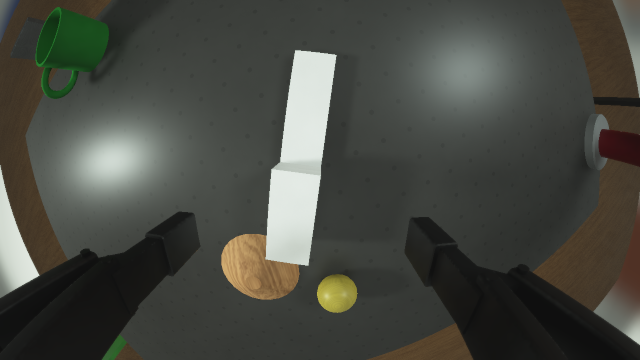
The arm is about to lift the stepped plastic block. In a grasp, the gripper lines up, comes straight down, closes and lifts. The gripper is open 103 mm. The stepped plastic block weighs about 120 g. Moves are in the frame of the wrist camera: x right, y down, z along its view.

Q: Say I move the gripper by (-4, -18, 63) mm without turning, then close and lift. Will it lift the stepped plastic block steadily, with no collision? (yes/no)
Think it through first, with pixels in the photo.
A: Open fingertips: (233, 189) and (371, 191)
Their height above the table: 33 mm
Way in: clear.
The fingers overlap it by 11 mm from their tips.
Width at the pads: 35 mm
Once gripped, the pads press on it about 5° from head-on.
Weight: about 120 g
Center of mass: (297, 185), 0 mm horizontally from the middle of where it's gripped
The pads can hold that.
Answer: yes
